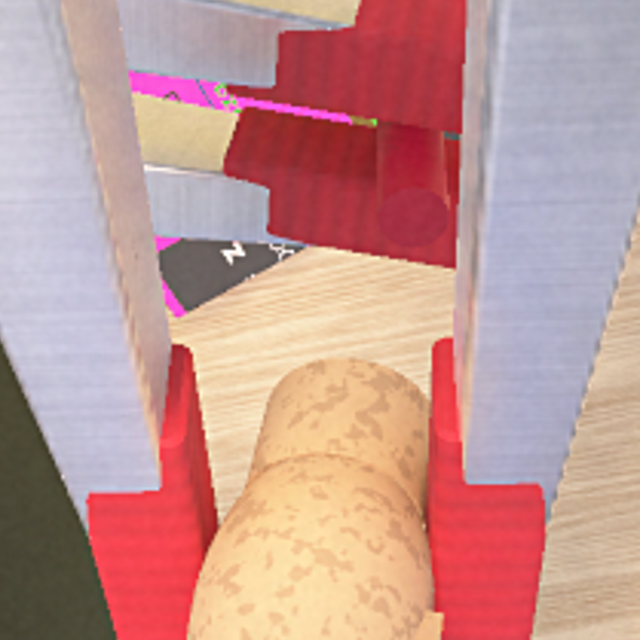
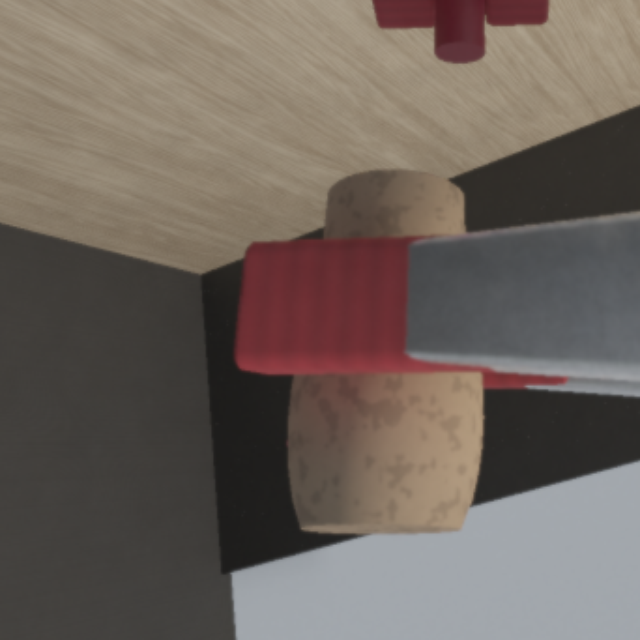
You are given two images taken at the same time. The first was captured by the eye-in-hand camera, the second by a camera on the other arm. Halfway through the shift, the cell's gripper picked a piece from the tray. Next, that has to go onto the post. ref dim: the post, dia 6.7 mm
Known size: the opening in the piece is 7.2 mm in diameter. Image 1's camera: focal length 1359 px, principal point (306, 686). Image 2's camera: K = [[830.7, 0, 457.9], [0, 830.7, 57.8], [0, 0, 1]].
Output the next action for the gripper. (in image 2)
Swing the piece's rear end 8° away from the camera, pivoting on its leading end. Shift the piece 7.6 mm right and 4.5 mm away from the camera. Then push it straight on.
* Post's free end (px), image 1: (413, 218)
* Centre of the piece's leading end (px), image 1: (352, 423)
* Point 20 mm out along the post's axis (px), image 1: (419, 363)
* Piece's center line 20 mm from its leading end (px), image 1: (317, 592)
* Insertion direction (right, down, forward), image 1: [0.02, -0.83, 0.56]
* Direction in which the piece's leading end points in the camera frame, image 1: [0.16, -0.81, 0.57]
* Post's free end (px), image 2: (459, 53)
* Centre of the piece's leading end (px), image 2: (396, 196)
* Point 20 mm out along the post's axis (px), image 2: (460, 203)
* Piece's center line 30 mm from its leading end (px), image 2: (383, 488)
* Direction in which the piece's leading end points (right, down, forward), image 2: [0.00, -0.84, 0.54]
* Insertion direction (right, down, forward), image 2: [0.00, -0.91, 0.41]
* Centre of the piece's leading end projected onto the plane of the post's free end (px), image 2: (400, 37)
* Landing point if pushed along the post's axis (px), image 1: (352, 275)
